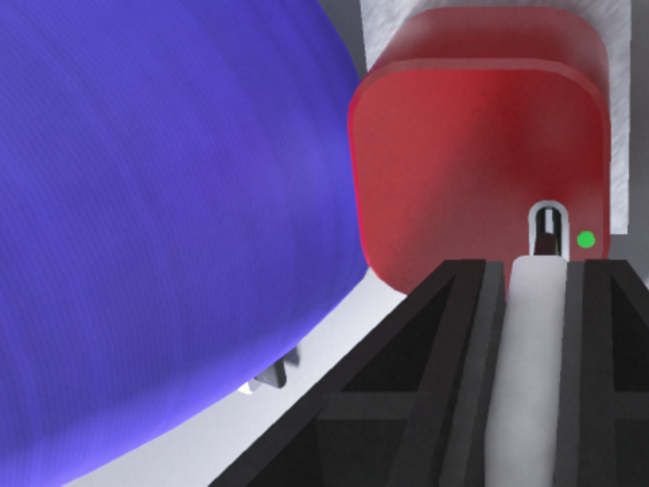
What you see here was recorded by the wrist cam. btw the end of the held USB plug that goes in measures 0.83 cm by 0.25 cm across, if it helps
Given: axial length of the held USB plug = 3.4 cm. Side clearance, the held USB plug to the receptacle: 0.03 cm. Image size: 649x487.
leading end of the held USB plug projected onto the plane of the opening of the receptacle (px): (549, 238)
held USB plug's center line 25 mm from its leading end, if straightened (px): (527, 460)
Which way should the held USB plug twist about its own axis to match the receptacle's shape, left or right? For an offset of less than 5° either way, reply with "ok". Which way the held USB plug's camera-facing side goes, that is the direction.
ok
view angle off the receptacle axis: 36°
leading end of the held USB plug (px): (546, 262)
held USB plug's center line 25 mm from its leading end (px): (527, 460)
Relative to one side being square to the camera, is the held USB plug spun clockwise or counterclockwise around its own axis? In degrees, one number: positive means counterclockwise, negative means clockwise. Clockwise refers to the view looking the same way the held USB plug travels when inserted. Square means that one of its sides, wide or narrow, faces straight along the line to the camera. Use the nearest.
6
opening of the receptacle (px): (549, 238)
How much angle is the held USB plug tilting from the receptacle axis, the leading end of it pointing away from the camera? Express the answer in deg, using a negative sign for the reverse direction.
0
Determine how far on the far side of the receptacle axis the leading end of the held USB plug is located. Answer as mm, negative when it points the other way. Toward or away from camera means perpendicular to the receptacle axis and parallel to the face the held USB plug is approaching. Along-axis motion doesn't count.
0.0
